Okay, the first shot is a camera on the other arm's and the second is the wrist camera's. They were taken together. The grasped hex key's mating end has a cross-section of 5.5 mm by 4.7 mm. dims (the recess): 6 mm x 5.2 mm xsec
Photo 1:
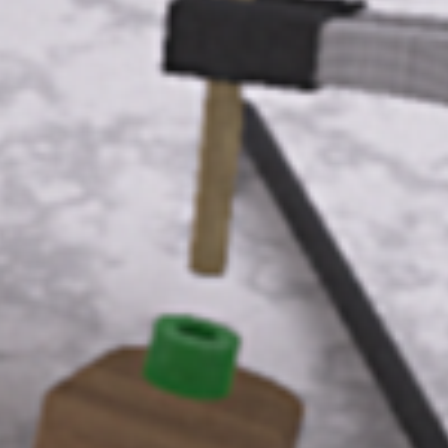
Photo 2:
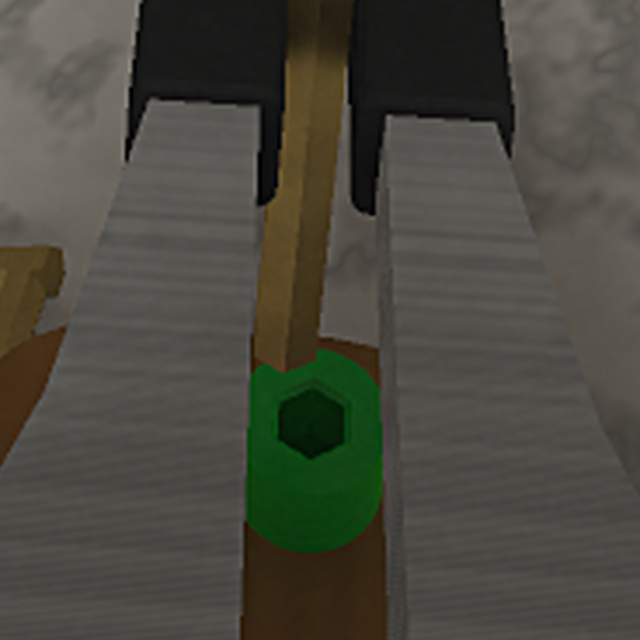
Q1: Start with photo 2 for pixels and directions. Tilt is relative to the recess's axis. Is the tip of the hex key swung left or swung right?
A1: It's swung left.
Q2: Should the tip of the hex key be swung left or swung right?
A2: It should be swung right.
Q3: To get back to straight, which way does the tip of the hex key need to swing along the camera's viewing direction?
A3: Away from the camera
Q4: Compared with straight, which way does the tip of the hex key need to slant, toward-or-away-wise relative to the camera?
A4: Away from the camera
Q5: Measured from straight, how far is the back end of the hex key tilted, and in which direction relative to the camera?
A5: 8°, away from the camera
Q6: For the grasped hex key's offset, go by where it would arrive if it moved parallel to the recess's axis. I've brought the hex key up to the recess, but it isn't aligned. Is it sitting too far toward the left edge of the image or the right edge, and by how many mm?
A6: The left edge, 2.5 mm
